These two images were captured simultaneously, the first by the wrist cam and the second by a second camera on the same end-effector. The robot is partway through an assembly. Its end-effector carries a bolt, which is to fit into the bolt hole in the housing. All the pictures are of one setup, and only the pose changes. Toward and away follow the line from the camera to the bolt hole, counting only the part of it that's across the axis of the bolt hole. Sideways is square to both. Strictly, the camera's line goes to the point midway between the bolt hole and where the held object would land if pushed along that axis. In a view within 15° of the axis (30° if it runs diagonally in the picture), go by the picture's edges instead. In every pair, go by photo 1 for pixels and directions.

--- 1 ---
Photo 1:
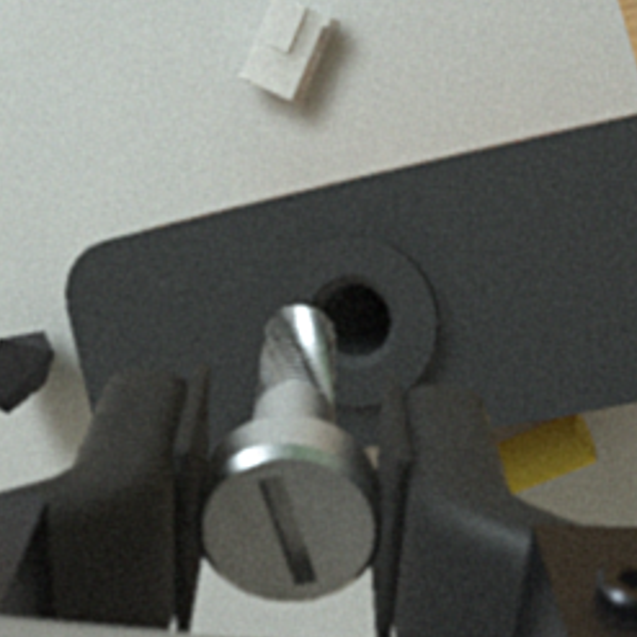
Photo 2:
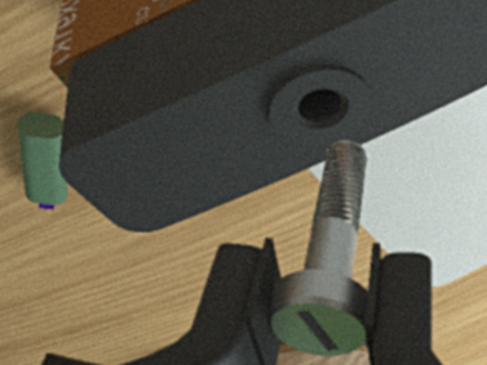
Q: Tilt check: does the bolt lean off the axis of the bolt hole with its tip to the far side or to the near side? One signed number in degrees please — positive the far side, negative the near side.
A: 11
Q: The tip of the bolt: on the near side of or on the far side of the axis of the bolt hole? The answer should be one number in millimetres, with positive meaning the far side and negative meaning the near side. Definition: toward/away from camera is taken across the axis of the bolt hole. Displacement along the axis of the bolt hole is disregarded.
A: 2
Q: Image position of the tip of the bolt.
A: [299, 336]
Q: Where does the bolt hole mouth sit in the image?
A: [352, 322]
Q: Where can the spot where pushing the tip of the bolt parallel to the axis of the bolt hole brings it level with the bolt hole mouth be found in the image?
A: [335, 319]
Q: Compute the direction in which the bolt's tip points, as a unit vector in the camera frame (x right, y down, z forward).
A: [-0.02, -0.35, 0.94]

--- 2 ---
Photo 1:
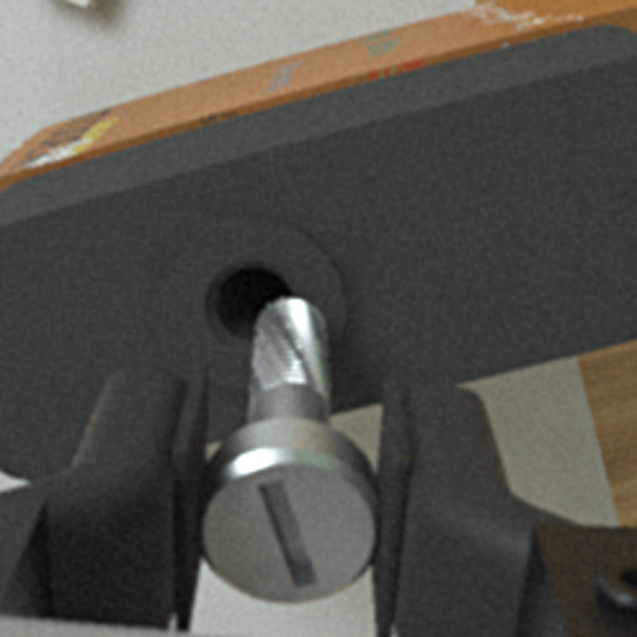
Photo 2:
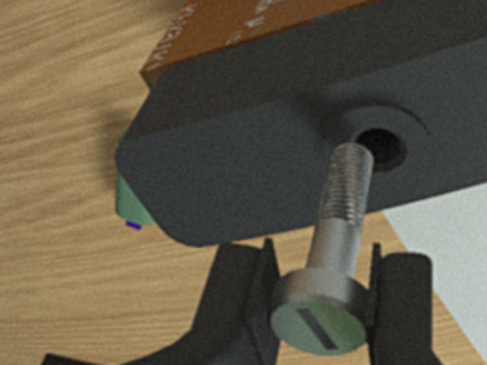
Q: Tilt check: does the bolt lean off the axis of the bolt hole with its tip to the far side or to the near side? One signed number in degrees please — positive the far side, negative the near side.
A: -1
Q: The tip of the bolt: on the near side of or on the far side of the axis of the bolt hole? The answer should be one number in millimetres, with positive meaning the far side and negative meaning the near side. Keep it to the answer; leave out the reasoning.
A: 0
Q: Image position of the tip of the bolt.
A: [290, 329]
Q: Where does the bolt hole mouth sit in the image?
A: [254, 308]
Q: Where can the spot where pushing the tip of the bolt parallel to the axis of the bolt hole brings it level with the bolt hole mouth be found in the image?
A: [292, 318]
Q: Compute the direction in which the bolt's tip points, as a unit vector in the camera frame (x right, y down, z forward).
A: [-0.05, -0.38, 0.92]
